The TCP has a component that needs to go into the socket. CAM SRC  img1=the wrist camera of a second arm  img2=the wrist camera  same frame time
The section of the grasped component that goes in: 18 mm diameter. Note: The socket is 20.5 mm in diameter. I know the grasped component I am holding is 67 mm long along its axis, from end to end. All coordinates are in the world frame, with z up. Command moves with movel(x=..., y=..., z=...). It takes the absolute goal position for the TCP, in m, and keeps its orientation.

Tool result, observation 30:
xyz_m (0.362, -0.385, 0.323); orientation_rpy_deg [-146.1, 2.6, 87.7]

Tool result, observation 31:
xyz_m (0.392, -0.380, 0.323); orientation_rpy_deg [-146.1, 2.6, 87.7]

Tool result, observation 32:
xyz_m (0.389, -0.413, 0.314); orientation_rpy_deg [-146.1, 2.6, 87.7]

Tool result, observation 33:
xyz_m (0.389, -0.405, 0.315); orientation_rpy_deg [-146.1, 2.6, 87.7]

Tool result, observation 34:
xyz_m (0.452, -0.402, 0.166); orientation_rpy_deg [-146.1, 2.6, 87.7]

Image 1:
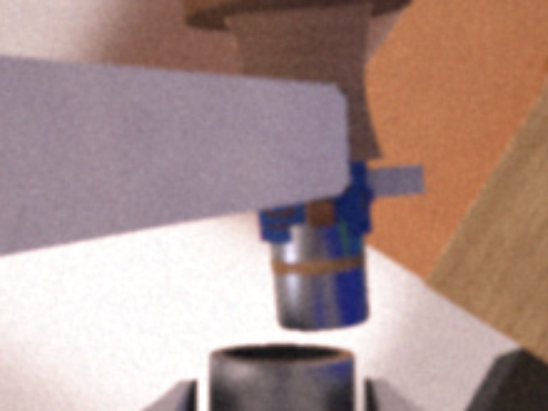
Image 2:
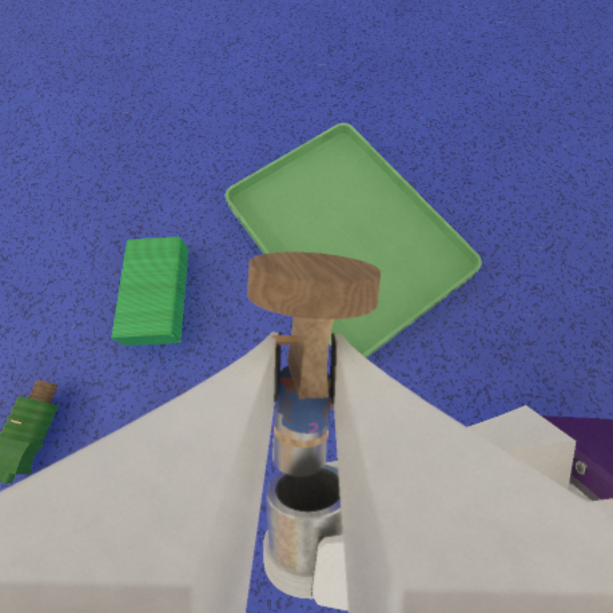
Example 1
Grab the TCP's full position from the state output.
(0.452, -0.402, 0.166)
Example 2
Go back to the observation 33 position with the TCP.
movel(x=0.389, y=-0.405, z=0.315)
